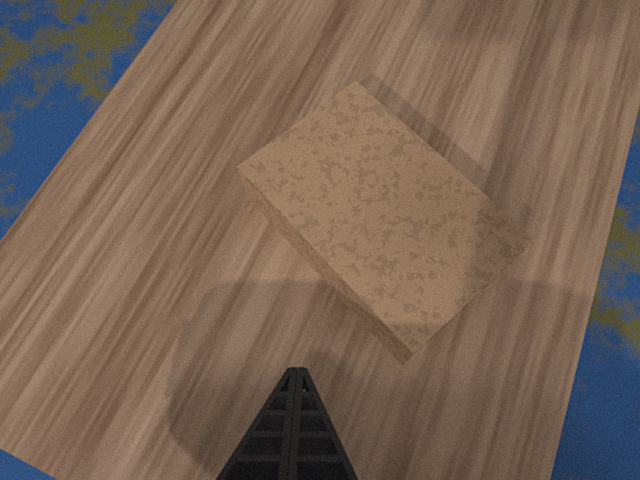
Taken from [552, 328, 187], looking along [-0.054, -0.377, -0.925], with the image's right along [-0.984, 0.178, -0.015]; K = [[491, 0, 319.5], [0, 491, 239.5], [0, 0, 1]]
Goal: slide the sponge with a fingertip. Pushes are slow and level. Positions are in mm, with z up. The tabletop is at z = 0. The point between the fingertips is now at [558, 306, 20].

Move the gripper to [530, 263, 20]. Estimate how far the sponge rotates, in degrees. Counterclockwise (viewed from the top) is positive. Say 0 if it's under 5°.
0

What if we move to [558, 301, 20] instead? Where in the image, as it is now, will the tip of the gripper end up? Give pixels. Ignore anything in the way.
[294, 357]
